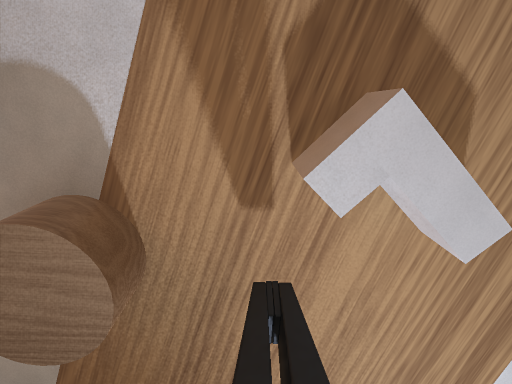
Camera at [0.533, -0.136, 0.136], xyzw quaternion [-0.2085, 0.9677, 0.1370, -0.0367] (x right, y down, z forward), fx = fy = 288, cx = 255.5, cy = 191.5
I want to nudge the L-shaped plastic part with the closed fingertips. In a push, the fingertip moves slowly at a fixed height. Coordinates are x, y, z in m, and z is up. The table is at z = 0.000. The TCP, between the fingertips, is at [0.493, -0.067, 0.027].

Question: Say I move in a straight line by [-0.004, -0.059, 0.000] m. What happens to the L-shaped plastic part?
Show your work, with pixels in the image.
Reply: The push goes from [270, 294] to [343, 178].
In the image, it goes mostly up.
The center of mass is at [394, 173]. Projected to the push's height, it's at [408, 179].
The push's line passes left of the center of mass.
Pushing up, left of the center of mass, turns it clockwise.
Answer: It slides, and turns clockwise by about 25° (seen from above).

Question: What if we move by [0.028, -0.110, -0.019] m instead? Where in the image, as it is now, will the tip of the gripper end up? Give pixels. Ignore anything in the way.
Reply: [322, 23]

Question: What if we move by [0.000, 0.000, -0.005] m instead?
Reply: [270, 288]

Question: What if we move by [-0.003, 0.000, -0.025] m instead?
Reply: [273, 267]

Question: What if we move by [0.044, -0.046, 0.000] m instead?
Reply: [218, 160]

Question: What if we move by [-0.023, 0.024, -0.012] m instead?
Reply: [290, 332]
